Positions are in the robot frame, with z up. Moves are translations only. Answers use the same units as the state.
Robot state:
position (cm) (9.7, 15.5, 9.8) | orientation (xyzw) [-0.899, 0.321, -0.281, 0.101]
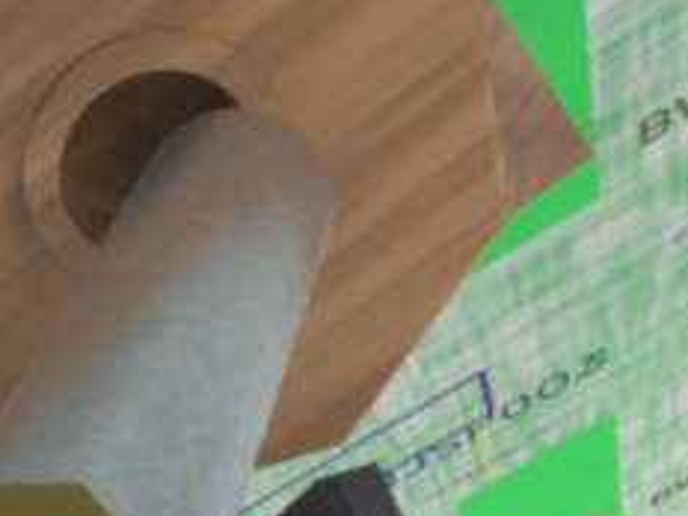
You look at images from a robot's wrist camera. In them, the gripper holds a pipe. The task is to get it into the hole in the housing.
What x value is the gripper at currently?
9.7
